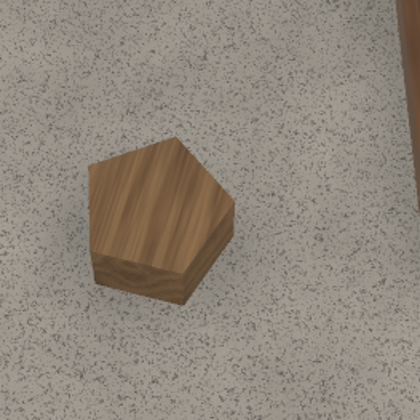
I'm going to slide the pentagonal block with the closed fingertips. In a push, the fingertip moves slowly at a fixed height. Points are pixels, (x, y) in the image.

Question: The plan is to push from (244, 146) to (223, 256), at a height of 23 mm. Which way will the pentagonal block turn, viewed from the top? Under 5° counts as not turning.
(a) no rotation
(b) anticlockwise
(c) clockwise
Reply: c
